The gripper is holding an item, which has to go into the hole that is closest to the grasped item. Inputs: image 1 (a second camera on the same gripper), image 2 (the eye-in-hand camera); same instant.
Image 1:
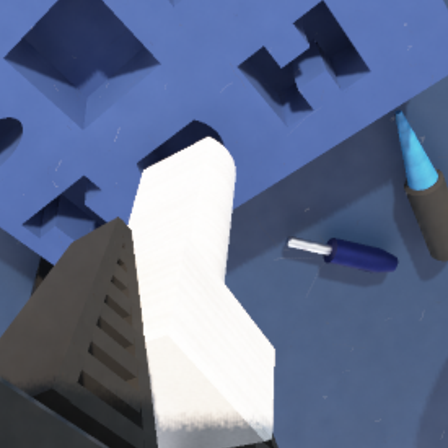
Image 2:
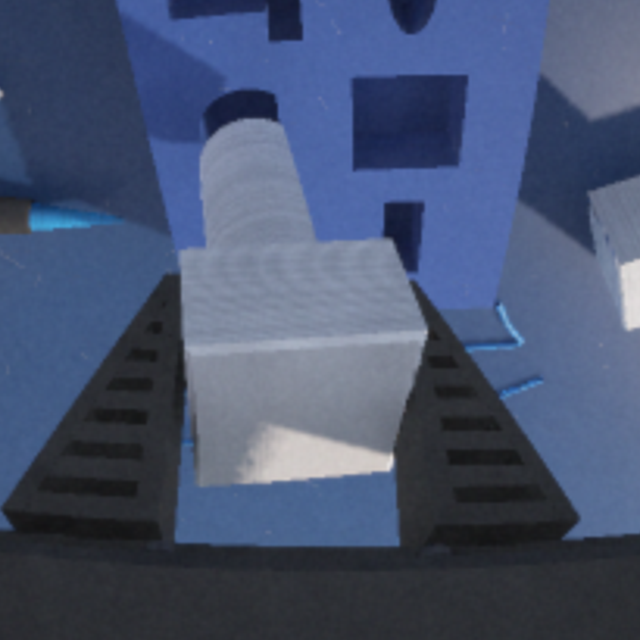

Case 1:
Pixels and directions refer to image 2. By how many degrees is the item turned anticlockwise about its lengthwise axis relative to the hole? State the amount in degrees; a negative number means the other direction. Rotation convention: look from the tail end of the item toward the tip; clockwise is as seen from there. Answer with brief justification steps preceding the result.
Across its tip, its midline runs from (210, 166) to (292, 163)
Matched to the hole, that would run from (211, 170) to (292, 159)
So it's rolled about 6° clockwise
Final answer: -6

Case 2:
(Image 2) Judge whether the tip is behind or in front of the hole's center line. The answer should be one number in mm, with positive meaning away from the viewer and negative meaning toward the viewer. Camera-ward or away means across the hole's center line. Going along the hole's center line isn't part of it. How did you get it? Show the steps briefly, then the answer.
Image 2: tip at (251, 164), hole at (250, 132)
Image 1: tip at (188, 174), hole at (180, 158)
Let g be the gap along the axis, d the offset away from image 2's camera, and s the offset to the right in image 2
s ≈ 0.6 mm
In image 2 it looks 7.7 mm out along the axis: 0.57 g + 0.82 d = 7.7
In image 1 it looks 4.3 mm out along the axis: 0.58 g - 0.39 d - 0.71 s = 4.3
Solving: g = 9.9 mm, d = 2.5 mm
Final answer: 2.5

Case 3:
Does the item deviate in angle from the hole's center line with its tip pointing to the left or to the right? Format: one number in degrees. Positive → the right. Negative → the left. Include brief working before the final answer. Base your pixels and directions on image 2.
Tip at (251, 164)
50 mm back along its center line: (280, 308)
If it were straight, that would be at (246, 329)
The difference has a component of 32.8 px to the right
At about 5.47 px/mm, that's 32.8 / 5.47 = 6.0 mm
Its tail end leans asin(6.0 / 50) = 7° that way, so its tip points to the left
Final answer: -7

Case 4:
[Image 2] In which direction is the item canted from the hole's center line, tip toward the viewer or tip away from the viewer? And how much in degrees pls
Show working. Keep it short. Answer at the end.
If it were straight, the item would be seen about 37° from end-on
It's seen about 31° from end-on
Its tail end leans 37 - 31 = 6° toward the viewer, so its tip points away from the viewer
Final answer: Away, 6 degrees

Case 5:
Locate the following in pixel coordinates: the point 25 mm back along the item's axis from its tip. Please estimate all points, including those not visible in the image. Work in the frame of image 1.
(177, 233)

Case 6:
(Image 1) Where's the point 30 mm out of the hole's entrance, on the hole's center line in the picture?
(185, 230)

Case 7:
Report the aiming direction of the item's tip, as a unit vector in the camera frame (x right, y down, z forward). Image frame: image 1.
[0.20, -0.72, 0.66]

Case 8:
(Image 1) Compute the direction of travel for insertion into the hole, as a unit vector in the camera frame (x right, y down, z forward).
[0.04, -0.76, 0.65]

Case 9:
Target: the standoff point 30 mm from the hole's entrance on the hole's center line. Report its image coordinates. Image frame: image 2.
(247, 212)

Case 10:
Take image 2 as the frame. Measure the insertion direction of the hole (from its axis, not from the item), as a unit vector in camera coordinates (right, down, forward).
[0.04, -0.76, 0.65]

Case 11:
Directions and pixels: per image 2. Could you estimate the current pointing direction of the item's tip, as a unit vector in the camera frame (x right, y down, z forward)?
[-0.08, -0.68, 0.73]

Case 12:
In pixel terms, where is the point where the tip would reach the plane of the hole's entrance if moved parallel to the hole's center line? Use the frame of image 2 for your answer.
(252, 140)

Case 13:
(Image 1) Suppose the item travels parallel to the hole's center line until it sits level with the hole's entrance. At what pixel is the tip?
(187, 152)

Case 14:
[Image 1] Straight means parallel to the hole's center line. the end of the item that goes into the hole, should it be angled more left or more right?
left

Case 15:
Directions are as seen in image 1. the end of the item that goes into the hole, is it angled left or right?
right
